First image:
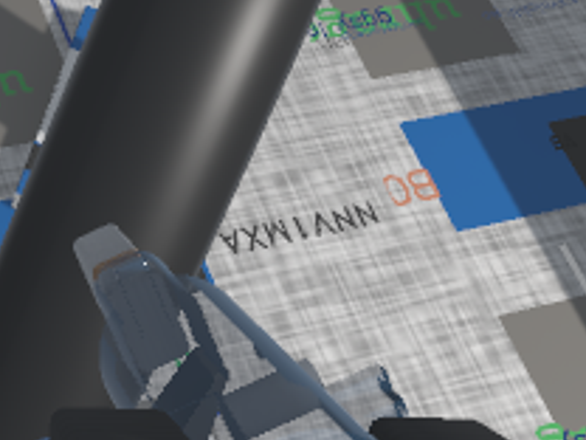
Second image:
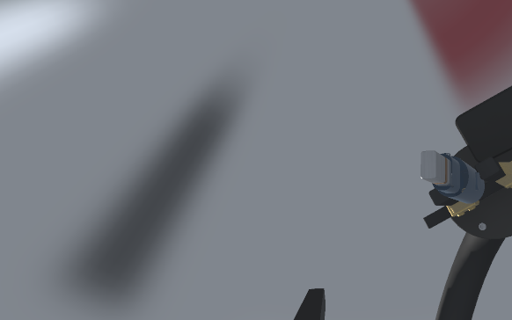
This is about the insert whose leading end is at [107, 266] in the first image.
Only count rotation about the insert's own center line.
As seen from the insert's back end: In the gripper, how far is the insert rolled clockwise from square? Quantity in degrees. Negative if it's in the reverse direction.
-28
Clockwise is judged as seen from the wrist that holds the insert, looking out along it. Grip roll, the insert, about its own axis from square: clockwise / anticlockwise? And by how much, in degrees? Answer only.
anticlockwise, 28 degrees
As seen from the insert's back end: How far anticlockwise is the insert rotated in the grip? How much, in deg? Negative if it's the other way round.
+28
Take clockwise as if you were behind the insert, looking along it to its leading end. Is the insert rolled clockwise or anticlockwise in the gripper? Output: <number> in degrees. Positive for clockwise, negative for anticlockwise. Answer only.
-28
